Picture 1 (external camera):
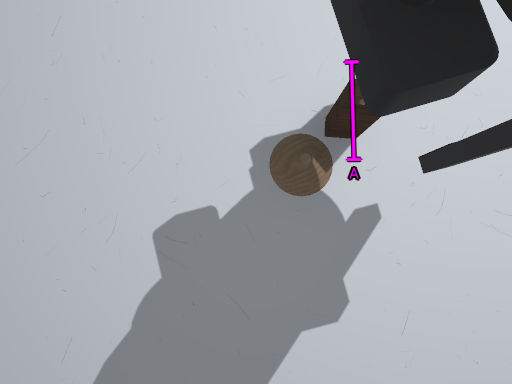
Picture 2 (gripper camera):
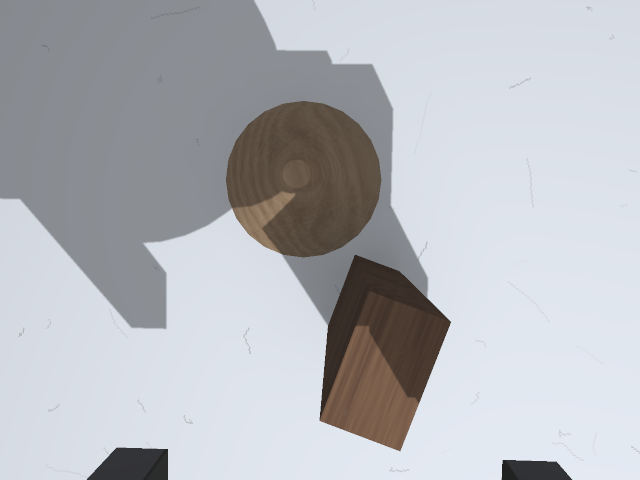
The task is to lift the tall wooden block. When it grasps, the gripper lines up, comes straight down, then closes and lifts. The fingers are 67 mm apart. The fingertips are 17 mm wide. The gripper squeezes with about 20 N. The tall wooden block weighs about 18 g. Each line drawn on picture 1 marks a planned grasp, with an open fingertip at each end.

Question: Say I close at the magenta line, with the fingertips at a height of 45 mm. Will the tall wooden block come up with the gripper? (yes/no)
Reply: yes
